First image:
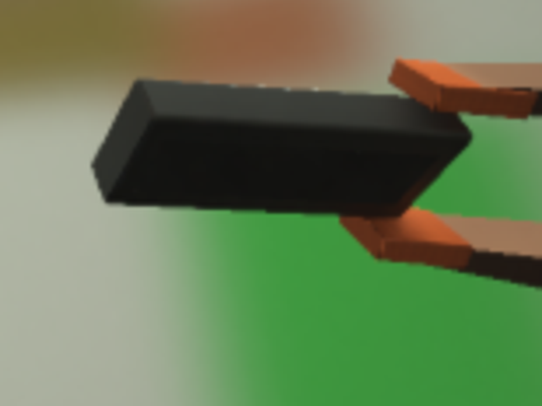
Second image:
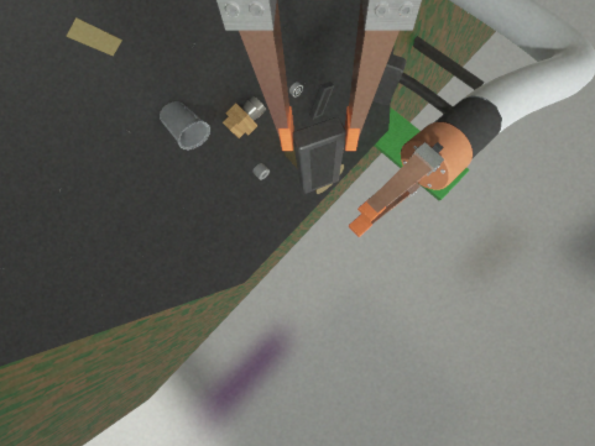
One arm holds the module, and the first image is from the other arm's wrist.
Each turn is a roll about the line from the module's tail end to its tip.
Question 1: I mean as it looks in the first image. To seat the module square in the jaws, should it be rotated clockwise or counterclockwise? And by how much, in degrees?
Counterclockwise, 22°

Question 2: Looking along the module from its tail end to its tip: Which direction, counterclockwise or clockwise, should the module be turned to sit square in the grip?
Clockwise

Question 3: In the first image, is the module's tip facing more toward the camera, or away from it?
Toward

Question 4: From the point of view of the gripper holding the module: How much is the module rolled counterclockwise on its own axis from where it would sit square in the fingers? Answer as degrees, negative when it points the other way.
22

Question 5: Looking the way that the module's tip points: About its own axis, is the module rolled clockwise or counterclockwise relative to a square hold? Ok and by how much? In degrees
Counterclockwise, 22°
